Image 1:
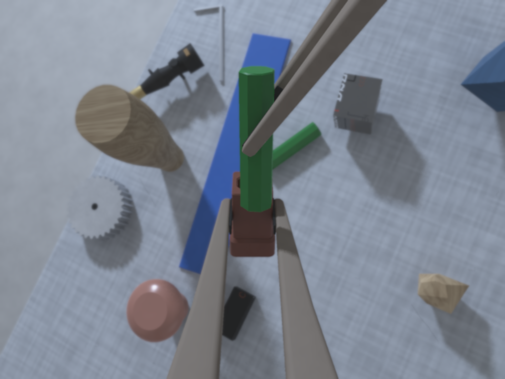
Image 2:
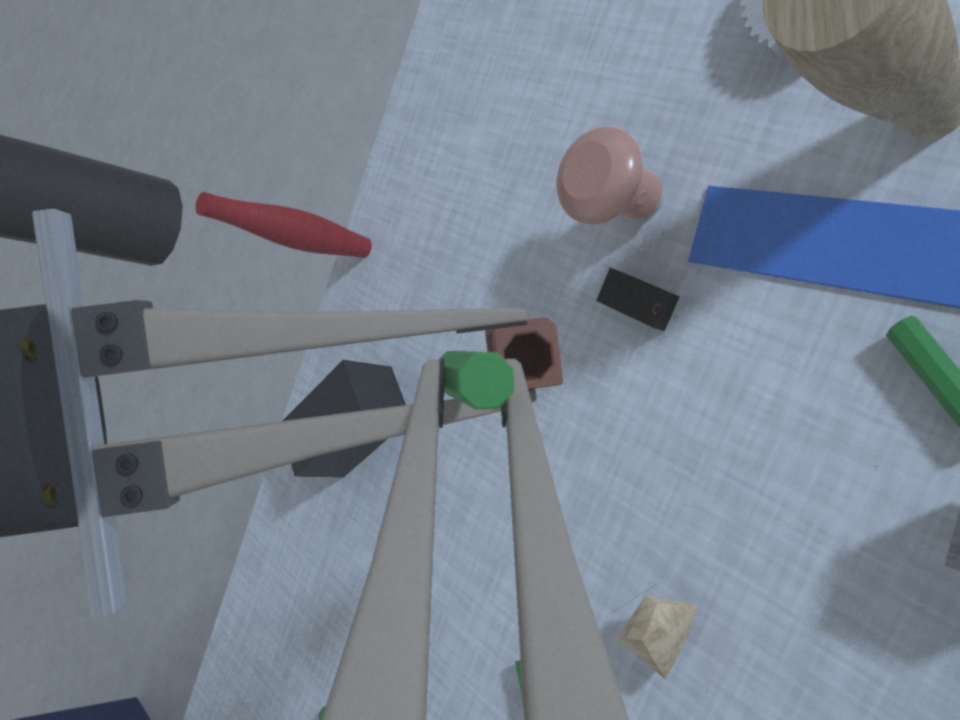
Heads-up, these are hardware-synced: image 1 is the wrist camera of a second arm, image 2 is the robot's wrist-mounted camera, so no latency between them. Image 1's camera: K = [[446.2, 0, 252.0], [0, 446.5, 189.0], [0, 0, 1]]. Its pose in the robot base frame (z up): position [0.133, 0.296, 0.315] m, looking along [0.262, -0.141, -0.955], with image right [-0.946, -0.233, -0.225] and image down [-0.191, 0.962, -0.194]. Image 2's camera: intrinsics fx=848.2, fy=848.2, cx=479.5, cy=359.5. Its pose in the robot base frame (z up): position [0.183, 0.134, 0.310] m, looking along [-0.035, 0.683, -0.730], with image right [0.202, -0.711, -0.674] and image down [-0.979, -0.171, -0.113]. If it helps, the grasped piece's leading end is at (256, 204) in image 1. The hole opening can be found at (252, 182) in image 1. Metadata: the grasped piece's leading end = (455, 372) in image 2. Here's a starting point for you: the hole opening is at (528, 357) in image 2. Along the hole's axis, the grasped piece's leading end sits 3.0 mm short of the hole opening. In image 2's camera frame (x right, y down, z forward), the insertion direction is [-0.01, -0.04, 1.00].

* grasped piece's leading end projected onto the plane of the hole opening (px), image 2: (456, 371)
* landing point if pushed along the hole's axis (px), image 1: (256, 211)
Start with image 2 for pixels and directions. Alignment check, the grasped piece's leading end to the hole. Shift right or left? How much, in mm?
17.7 mm right
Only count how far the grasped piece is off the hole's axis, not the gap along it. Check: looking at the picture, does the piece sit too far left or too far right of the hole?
Too far left
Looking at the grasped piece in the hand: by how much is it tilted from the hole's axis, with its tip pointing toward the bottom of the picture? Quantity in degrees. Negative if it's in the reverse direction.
1
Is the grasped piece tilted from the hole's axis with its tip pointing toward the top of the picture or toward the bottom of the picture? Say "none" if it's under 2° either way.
none
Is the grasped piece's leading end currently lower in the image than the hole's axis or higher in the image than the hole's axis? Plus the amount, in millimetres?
3.6 mm lower
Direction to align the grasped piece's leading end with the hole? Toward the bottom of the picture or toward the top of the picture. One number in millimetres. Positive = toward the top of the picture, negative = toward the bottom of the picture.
3.6
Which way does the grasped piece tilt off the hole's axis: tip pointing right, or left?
left
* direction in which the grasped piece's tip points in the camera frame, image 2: [-0.15, -0.02, 0.99]
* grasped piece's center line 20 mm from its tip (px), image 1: (256, 152)
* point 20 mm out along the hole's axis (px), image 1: (252, 137)
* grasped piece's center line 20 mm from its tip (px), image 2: (466, 375)
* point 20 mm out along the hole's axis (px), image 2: (534, 360)
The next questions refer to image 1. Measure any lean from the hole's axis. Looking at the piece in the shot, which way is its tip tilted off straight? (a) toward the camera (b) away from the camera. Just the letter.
a
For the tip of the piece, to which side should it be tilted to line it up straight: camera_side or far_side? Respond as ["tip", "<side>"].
["tip", "far_side"]
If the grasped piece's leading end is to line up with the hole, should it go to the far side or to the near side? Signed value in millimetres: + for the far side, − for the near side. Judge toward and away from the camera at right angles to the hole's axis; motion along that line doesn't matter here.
18.0
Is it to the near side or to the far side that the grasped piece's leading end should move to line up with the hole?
far side
